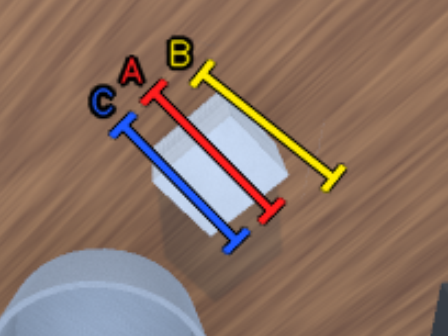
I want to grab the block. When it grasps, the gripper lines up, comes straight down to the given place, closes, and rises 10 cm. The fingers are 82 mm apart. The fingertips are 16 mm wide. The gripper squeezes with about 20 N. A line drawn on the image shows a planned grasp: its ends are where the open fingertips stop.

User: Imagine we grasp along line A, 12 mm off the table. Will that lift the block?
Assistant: Yes
